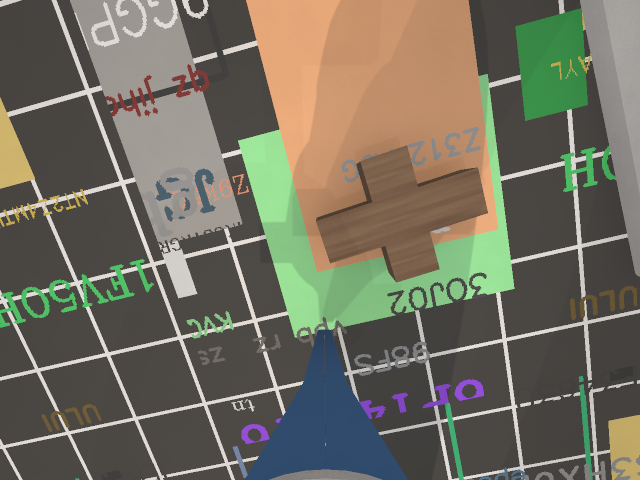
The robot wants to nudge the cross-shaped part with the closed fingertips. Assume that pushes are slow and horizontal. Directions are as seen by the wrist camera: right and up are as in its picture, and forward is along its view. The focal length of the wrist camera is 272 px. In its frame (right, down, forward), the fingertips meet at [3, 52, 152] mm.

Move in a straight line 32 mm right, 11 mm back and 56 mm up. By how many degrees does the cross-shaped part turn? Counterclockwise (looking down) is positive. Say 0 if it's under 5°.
0

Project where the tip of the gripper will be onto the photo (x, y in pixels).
[386, 231]

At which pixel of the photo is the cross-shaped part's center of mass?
[396, 215]
